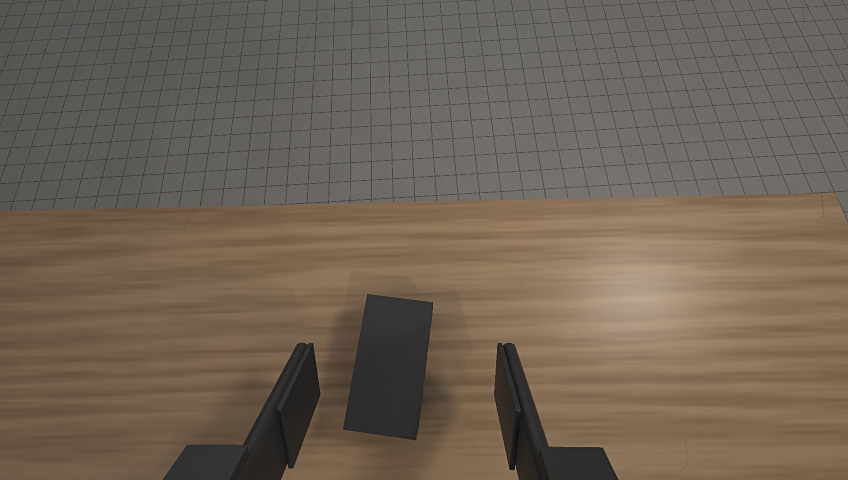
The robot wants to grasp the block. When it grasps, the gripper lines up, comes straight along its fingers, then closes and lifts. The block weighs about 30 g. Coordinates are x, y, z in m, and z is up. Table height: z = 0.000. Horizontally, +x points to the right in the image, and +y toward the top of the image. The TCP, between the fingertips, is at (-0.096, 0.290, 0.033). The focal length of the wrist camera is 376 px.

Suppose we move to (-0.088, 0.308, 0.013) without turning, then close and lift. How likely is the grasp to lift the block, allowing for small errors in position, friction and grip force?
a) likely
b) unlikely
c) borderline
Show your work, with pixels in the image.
Open fingertips: (353, 324) and (504, 324)
Their height above the table: 0.013 m
Way in: clear.
The fingers overlap it by 0.024 m from their tips.
Width at the pads: 0.027 m
Once gripped, the pads press on it head-on.
Weight: about 30 g
Center of mass: (392, 363)
The pads can hold that.
Answer: a
